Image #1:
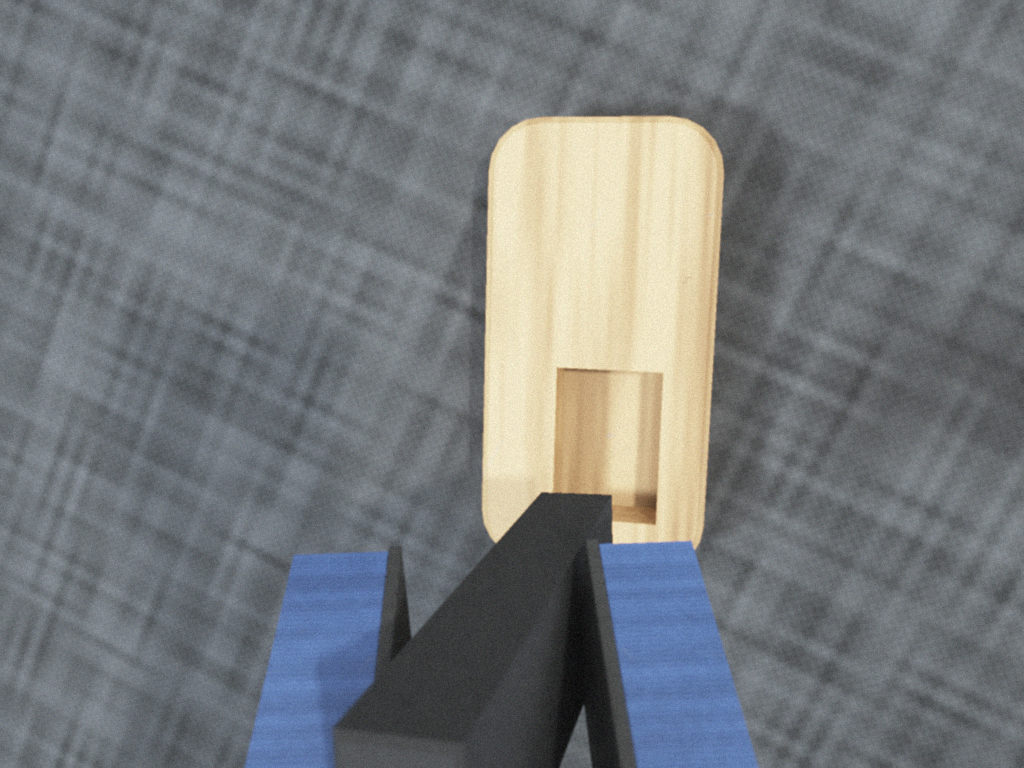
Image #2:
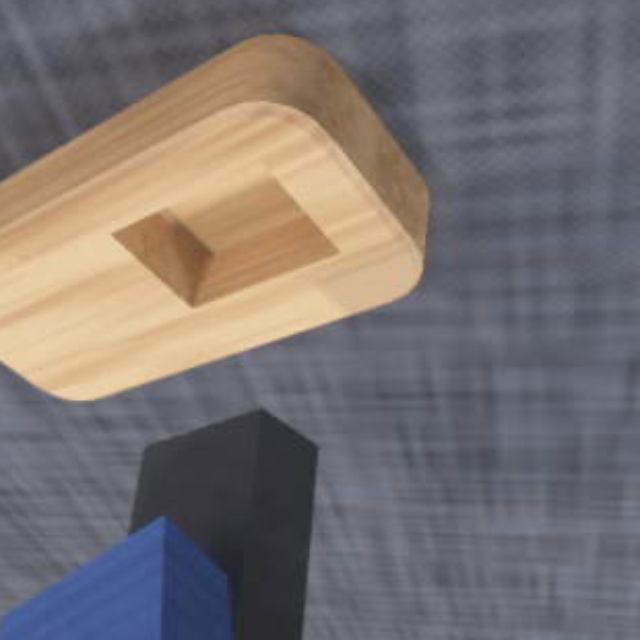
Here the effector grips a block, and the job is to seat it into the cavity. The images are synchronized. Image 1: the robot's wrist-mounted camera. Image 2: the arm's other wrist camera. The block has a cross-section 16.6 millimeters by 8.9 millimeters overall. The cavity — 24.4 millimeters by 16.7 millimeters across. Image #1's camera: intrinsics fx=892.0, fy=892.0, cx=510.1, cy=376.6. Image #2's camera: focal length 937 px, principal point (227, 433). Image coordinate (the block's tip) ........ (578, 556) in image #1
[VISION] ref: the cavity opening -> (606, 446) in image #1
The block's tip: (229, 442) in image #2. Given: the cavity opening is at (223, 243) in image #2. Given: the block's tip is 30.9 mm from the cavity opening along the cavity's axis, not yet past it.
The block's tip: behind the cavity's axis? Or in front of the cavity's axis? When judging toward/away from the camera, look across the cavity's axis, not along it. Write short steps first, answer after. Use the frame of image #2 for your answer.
Image #2: tip at (229, 442), cavity at (223, 243)
Image #1: tip at (578, 556), cavity at (606, 446)
Let g be the gap along the axis, d the offset away from image #2's camera, and s the offset to the right in image #2
s ≈ 5.5 mm
In image #2 it looks 19.7 mm out along the axis: 0.75 g + 0.66 d - 0.02 s = 19.7
In image #1 it looks 2.2 mm across the axis (right is positive): -0.9 d - 0.44 s = 2.2
Solving: g = 30.9 mm, d = -5.1 mm
So: In front
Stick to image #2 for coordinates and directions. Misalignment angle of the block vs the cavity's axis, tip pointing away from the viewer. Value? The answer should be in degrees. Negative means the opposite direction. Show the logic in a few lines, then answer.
If it were straight, the block would be seen about 60° from end-on
It's seen about 63° from end-on
Its tail end leans 63 - 60 = 3° away from the viewer, so its tip points toward the viewer
So: -3
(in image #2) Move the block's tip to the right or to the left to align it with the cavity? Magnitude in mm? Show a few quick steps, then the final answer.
Tip at (229, 442), cavity at (223, 243)
Gap along the axis ≈ 30.9 mm
Pushed straight in, it lands at (272, 225)
Its miss has a component of 44.7 px to the right
Scale that way ≈ 8.12 px/mm
Offset = 44.7 / 8.12 = 5.5 mm
So: Left, 5.5 mm
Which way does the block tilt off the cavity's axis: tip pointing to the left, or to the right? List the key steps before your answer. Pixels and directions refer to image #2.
Tip at (229, 442)
10 mm back along its center line: (217, 531)
If it were straight, that would be at (212, 528)
The difference has a component of 5.7 px to the right
At about 10.08 px/mm, that's 5.7 / 10.08 = 0.6 mm
Its tail end leans asin(0.6 / 10) = 3° that way, so its tip points to the left
So: Left
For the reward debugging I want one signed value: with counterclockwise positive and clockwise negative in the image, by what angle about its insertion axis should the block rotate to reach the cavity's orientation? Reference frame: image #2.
-3°
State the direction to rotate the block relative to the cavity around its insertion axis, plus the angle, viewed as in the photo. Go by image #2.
clockwise, 3°
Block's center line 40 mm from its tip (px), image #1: (486, 715)
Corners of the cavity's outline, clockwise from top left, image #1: (556, 367), (663, 372), (656, 525), (551, 516)
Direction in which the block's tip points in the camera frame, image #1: [0.27, -0.14, 0.95]
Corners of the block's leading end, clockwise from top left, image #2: (152, 444), (261, 407), (311, 440), (202, 472)
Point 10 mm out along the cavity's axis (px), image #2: (208, 305)
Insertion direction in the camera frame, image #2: [0.17, -0.85, 0.51]
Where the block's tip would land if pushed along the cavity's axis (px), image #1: (602, 491)
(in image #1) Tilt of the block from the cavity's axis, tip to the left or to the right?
Right
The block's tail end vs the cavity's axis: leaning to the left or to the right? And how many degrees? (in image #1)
Left, 4°
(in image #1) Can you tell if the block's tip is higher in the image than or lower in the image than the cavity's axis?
Lower
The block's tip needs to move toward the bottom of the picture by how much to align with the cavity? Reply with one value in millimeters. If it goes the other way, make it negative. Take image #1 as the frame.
-7.5
